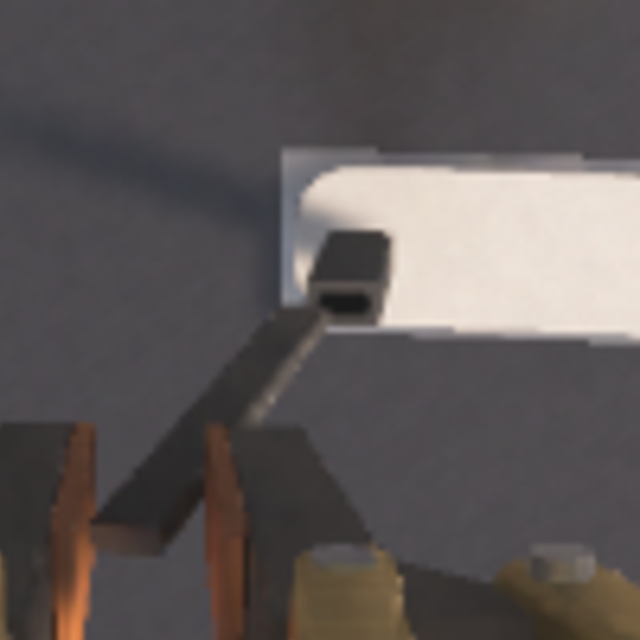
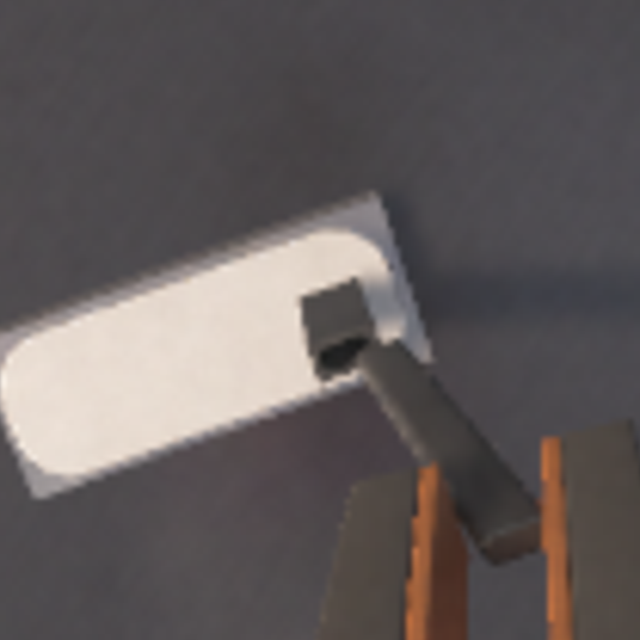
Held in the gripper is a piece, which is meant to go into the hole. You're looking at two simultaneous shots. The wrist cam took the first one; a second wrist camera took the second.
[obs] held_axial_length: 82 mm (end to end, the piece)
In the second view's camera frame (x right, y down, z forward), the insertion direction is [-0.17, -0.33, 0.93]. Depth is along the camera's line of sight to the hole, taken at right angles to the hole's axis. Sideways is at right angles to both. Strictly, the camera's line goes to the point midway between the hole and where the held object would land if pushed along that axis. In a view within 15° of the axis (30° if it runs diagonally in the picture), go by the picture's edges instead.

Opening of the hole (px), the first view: (342, 304)
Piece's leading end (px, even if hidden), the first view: (302, 316)
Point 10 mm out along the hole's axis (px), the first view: (335, 322)
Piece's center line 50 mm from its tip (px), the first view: (212, 429)
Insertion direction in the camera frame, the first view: [0.15, -0.27, 0.95]
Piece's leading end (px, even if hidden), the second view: (380, 354)
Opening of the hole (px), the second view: (346, 353)
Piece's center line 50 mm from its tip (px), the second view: (451, 449)
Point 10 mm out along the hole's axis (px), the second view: (350, 370)
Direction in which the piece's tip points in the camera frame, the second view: [-0.25, -0.31, 0.92]
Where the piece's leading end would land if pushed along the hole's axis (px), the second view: (376, 342)
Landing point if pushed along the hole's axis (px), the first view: (308, 303)
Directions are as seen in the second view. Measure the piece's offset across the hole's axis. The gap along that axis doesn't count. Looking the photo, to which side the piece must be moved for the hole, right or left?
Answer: Left
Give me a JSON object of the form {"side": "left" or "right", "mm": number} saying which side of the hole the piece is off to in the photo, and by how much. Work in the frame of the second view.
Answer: {"side": "right", "mm": 5.1}
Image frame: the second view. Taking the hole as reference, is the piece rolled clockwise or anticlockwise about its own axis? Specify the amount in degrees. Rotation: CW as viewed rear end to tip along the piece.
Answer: Hard to tell from this view: probably between 17.0° clockwise and 12.0° anticlockwise. I'd look again from closer, or from another side.
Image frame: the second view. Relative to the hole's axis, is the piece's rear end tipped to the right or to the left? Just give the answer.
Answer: Right
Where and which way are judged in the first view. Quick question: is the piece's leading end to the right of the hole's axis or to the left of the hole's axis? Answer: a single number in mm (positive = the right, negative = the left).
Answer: -4.7
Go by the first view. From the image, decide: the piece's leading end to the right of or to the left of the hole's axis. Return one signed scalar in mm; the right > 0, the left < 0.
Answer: -4.7
